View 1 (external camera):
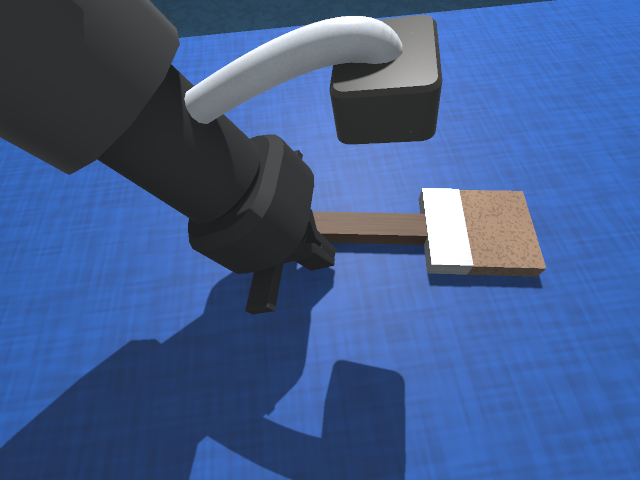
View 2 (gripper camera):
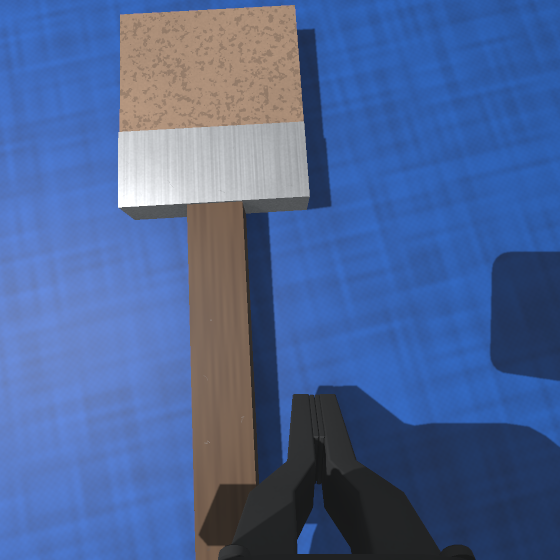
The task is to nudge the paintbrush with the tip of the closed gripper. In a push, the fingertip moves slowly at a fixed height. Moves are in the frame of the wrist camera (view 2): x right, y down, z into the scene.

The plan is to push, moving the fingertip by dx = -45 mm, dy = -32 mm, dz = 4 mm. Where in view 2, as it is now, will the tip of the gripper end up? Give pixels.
(169, 313)

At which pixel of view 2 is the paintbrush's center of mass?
(217, 205)

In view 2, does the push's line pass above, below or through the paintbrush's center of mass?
Below it

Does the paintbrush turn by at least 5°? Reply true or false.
true

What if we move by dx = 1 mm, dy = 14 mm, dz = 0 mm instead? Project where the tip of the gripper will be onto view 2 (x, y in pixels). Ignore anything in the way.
(317, 463)

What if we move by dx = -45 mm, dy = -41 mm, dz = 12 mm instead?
(177, 282)
